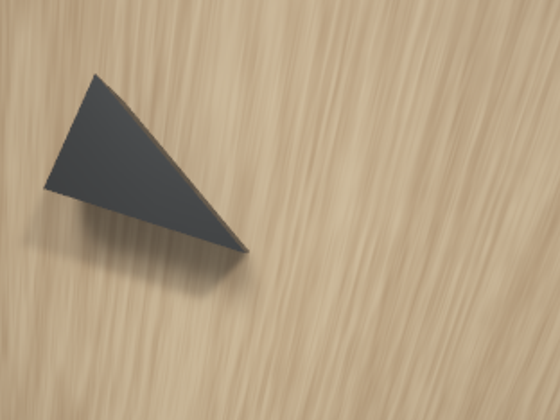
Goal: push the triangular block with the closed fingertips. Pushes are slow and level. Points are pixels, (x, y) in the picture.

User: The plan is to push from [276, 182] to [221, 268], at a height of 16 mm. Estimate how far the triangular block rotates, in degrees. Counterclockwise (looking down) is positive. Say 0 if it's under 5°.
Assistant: -23
